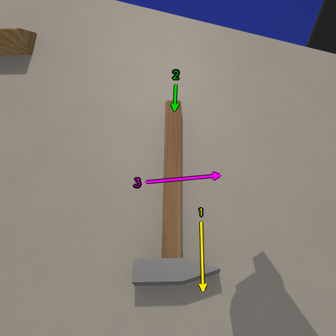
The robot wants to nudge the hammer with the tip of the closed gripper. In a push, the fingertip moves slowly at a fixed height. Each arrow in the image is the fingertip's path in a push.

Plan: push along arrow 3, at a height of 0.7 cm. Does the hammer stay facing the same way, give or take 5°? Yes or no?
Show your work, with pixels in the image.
The push goes from (146, 182) to (219, 175).
In the image, it goes mostly right.
The center of mass is at (169, 257).
The push's line passes above the center of mass.
Pushing right, above the center of mass, turns it clockwise.
Answer: No
